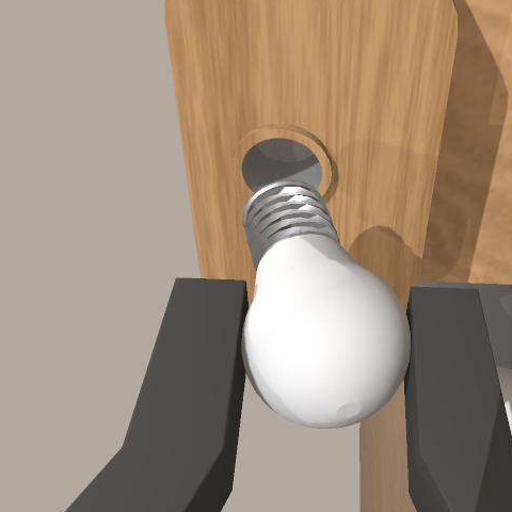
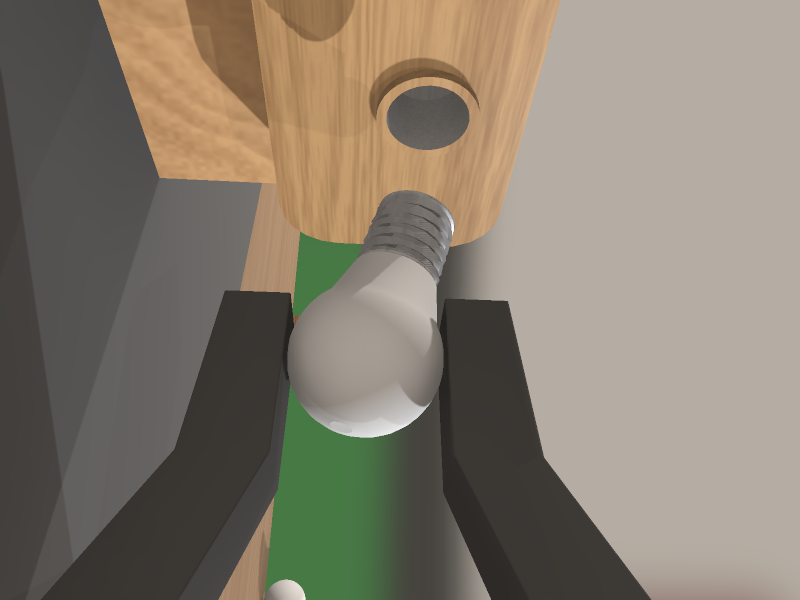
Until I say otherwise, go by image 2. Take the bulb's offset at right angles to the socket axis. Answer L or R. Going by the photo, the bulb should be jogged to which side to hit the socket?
R

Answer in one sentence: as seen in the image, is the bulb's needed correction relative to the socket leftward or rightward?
Its needed correction is rightward.

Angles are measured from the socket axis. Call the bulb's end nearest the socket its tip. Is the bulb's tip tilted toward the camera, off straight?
No.

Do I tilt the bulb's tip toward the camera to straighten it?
Yes.

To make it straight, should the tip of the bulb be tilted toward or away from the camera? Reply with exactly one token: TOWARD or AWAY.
TOWARD

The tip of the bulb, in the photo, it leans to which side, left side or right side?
right

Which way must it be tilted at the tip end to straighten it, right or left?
left

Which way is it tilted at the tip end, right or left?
right

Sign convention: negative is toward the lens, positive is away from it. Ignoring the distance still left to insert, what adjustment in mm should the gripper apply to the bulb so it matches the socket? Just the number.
-5.2
